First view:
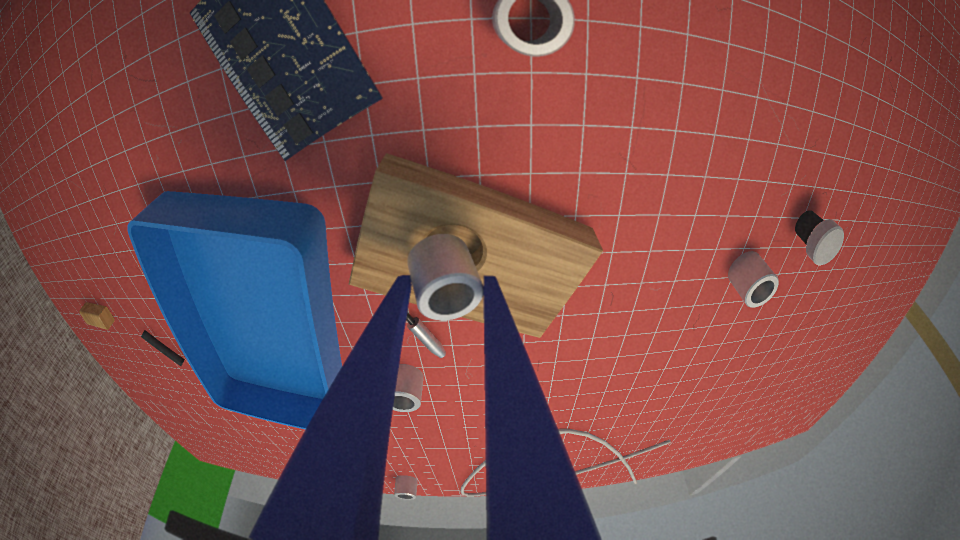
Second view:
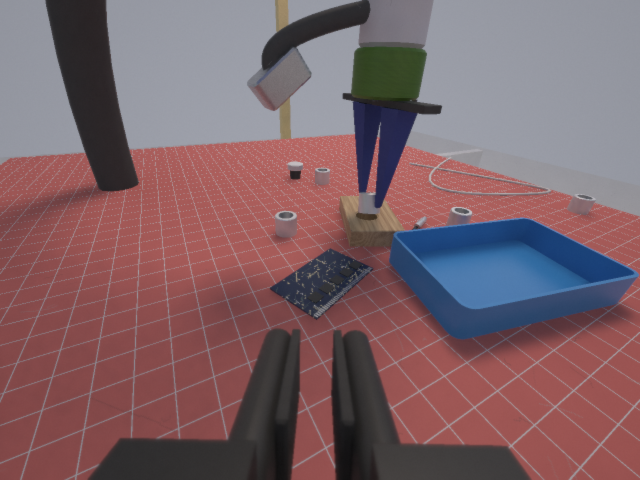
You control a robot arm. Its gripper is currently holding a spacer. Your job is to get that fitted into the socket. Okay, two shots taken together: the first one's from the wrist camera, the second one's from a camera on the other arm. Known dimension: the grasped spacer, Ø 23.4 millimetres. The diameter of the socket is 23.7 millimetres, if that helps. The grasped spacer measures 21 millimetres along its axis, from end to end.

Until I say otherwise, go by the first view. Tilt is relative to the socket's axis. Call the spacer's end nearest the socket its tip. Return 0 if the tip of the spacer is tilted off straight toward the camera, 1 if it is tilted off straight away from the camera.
0
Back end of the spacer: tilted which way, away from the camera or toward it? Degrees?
Away from the camera, 5°
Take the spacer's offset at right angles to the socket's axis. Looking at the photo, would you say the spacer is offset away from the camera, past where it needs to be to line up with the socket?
No
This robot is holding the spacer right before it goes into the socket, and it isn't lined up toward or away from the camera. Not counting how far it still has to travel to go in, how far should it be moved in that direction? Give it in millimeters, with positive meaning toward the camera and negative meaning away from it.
-1 mm
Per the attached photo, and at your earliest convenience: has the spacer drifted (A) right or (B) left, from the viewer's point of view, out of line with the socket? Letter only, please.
B
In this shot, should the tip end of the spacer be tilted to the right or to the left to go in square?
It should be tilted to the right.
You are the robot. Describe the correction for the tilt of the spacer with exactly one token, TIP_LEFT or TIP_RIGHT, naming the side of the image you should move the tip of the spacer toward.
TIP_RIGHT
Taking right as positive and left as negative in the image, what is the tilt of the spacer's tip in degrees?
-17°
